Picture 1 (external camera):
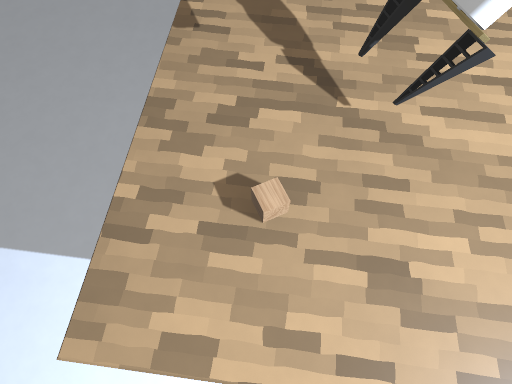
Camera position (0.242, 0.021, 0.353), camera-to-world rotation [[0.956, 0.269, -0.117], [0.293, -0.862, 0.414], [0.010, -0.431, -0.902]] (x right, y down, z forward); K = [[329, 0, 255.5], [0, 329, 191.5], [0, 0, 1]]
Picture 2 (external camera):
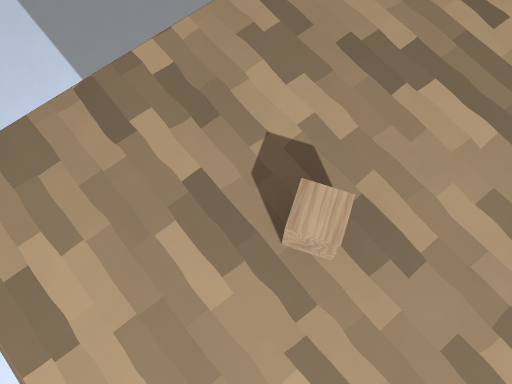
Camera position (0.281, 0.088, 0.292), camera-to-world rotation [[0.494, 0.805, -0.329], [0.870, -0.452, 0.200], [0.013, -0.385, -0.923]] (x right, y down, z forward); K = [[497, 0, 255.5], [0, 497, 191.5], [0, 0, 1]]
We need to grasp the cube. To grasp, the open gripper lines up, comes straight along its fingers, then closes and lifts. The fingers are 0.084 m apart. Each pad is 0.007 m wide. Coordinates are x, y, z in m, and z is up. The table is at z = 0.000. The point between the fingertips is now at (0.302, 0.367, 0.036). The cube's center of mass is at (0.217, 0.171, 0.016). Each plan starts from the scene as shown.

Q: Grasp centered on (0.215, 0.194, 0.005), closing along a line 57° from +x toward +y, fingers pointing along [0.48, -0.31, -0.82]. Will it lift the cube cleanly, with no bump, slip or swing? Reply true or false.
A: false

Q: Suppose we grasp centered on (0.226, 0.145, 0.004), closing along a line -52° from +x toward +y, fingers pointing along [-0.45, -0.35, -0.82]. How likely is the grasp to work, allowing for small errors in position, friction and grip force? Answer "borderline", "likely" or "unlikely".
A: borderline

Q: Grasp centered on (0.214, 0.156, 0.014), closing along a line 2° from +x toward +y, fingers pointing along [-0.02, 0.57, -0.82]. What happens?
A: It slips out as the fingers close.

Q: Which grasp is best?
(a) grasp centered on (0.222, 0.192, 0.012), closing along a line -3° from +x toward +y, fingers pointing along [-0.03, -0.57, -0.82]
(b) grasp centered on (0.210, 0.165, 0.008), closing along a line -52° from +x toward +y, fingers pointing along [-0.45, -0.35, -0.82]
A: (b)

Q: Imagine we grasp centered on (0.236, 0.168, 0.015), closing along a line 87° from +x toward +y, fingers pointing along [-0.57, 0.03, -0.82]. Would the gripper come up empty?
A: Yes.

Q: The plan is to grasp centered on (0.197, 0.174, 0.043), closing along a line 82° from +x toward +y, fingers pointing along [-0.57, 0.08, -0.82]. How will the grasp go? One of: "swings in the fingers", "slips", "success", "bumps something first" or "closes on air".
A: closes on air
